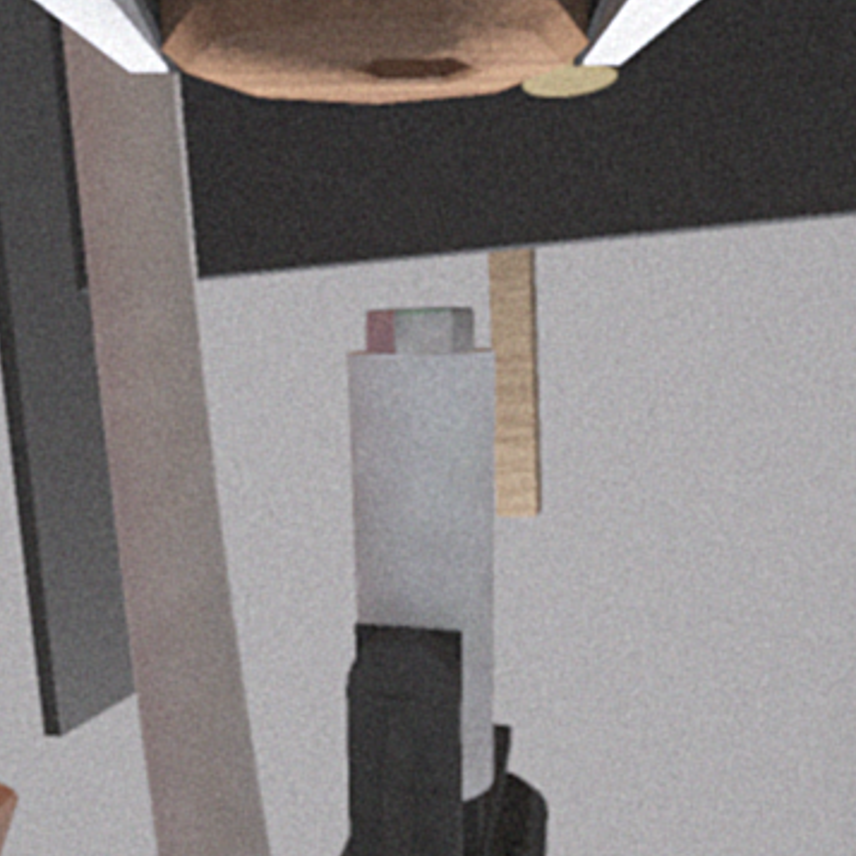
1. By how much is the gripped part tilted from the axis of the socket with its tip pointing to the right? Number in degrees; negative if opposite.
0

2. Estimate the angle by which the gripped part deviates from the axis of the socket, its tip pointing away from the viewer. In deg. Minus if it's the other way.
+1

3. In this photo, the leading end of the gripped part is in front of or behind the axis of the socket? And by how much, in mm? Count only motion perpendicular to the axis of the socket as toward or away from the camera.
1.9 mm in front
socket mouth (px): [413, 72]
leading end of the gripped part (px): [420, 308]
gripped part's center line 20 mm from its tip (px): [422, 455]
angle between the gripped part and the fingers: 1 deg
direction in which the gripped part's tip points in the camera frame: [-0.02, -0.97, -0.26]
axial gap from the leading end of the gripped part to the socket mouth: 29.0 mm
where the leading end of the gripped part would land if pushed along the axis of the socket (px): [417, 69]
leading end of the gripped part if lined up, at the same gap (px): [415, 308]
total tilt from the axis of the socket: 1 deg
